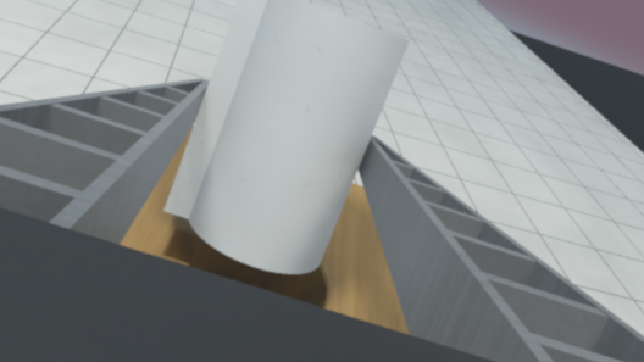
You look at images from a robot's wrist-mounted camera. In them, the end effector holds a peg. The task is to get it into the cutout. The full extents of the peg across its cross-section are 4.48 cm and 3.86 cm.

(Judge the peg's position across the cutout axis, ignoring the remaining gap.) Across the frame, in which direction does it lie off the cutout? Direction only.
left
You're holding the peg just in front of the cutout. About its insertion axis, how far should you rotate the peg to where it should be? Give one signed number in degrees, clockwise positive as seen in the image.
+2°
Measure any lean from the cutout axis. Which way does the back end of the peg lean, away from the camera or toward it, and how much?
Away from the camera, 17 degrees.
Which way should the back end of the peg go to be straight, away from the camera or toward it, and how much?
Toward the camera, 17 degrees.
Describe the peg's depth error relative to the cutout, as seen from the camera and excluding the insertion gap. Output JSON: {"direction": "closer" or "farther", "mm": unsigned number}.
{"direction": "farther", "mm": 4.0}
